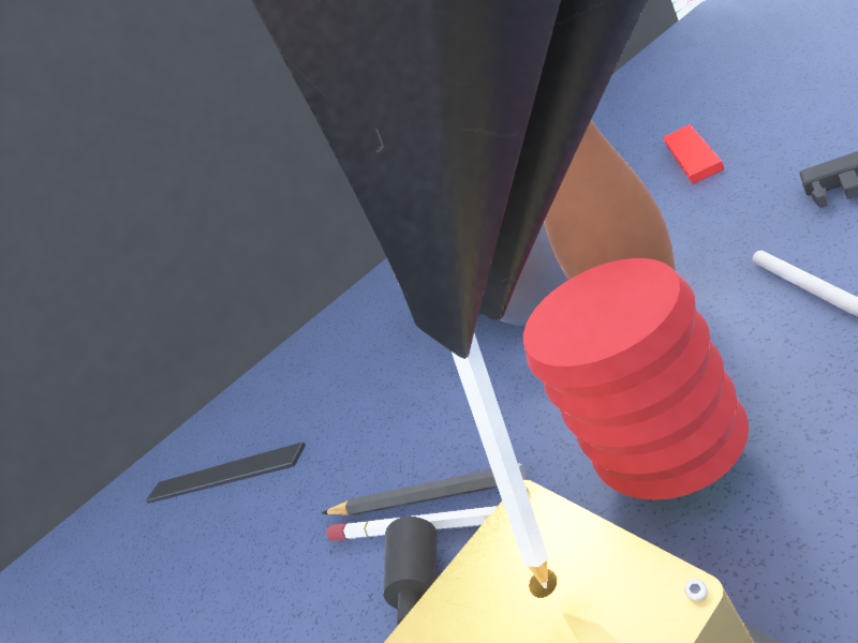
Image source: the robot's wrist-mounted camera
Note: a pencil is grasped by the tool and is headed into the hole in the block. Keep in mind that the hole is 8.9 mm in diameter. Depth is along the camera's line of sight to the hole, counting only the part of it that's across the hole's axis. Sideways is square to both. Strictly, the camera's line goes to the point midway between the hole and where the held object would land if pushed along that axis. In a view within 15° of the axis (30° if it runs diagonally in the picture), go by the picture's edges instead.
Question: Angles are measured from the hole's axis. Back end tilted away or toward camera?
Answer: away
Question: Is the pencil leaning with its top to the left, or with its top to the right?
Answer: Top to the right
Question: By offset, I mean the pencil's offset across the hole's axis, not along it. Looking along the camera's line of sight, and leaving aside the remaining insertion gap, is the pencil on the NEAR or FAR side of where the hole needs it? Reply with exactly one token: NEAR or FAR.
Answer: NEAR
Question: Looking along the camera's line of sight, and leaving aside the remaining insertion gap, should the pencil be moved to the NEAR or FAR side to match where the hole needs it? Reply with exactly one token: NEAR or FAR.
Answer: FAR
